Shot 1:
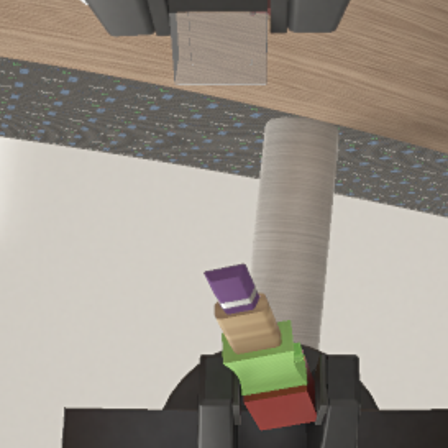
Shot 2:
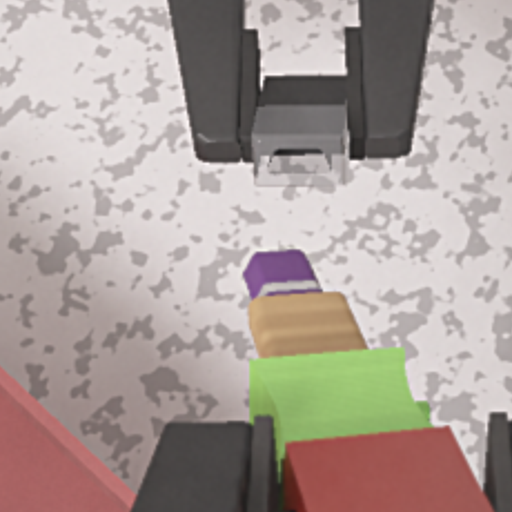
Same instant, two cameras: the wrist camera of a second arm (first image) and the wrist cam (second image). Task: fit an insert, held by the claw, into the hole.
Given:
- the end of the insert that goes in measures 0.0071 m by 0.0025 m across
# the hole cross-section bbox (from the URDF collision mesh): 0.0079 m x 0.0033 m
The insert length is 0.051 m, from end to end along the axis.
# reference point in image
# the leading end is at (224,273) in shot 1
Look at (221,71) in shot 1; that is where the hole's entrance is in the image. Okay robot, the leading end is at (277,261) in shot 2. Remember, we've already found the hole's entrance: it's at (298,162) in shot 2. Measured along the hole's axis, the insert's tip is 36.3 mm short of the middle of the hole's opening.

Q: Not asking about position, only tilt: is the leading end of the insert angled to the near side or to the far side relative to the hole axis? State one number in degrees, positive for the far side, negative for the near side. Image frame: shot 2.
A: -1
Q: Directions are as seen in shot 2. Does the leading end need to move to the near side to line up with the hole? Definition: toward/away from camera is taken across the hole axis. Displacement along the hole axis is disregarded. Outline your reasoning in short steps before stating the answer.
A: Shot 2: leading end at (277,261), hole at (298,162)
Shot 1: leading end at (224,273), hole at (221,71)
Let g be the gap along the axis, d the offset away from shot 2's camera, and s the offset to the right in shot 2
s ≈ -0.9 mm
In shot 2 it looks 9.9 mm out along the axis: 0.37 g + 0.93 d + 0.01 s = 9.9
In shot 1 it looks 31.9 mm out along the axis: 0.82 g - 0.57 d - 0.07 s = 31.9
Solving: g = 36.2 mm, d = -3.8 mm
Answer: No
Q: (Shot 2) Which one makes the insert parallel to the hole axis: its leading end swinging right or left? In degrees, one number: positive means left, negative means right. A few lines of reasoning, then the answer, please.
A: Leading end at (277,261)
30 mm back along its center line: (346,437)
If it were straight, that would be at (255,424)
The difference has a component of 92.6 px right
At about 12.4 px/mm, that's 92.6 / 12.4 = 7.5 mm
Its tail end leans asin(7.5 / 30) = 14° that way, so its leading end points left
Answer: -14
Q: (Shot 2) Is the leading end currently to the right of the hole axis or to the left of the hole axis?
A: Left
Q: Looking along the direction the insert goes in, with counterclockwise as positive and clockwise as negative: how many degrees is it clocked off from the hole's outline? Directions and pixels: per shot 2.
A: -4°
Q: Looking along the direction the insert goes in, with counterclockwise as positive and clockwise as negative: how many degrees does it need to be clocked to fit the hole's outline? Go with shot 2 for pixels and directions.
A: 4°
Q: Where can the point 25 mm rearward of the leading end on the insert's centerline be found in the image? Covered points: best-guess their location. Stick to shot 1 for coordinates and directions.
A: (260,348)
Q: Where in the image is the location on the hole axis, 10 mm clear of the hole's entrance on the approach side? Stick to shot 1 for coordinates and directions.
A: (223,131)
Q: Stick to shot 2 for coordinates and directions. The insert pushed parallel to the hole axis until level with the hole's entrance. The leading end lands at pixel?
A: (295,132)
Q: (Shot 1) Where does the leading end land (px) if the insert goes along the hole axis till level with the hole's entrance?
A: (217,89)
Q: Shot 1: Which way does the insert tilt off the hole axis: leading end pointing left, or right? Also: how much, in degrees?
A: 14 degrees left
